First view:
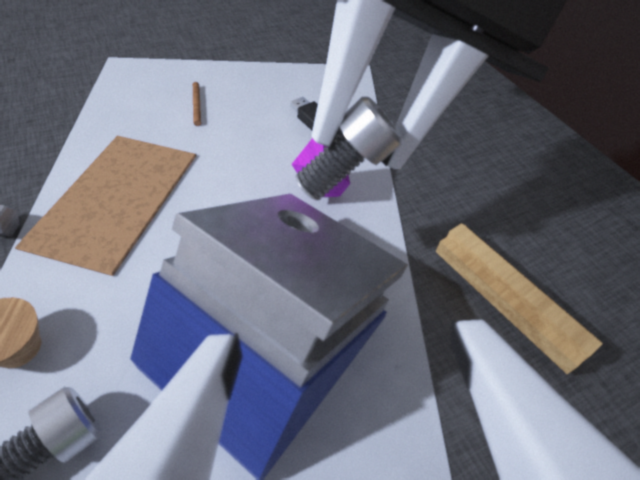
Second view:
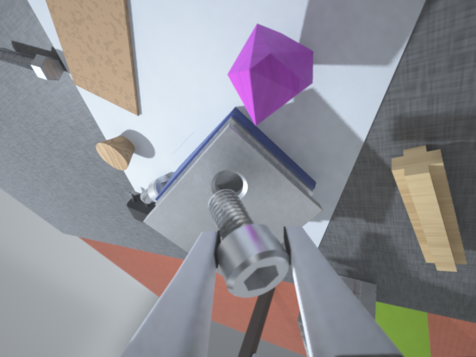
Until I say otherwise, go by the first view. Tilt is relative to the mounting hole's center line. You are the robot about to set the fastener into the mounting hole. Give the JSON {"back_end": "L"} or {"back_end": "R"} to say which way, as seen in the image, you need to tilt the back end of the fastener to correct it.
{"back_end": "L"}

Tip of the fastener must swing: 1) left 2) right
2

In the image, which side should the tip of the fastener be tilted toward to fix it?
Right

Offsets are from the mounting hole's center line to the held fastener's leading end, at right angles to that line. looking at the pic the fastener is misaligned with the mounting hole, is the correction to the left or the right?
to the right

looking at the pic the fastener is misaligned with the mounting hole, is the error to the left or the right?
to the left

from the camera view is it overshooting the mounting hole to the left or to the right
to the left

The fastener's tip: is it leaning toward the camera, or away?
away

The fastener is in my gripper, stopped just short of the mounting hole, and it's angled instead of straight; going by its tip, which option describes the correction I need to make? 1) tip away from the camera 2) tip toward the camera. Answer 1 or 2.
2
